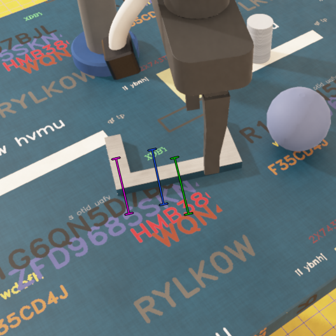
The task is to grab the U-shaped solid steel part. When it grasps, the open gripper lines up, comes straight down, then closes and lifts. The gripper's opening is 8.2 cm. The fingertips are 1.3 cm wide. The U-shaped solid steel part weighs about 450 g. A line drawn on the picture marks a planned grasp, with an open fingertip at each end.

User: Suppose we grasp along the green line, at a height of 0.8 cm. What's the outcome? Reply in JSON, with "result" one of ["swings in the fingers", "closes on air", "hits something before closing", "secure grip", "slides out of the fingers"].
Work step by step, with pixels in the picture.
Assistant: Open fingertips: (174, 157) and (188, 213)
Way in: clear.
The fingers overlap it by 0.3 cm from their tips.
Width at the pads: 1.8 cm
Once gripped, the pads press on it head-on.
Weight: about 450 g
Center of mass: (174, 160), 2.0 cm horizontally from the middle of where it's gripped
The pads can hold that.
Answer: {"result": "secure grip"}
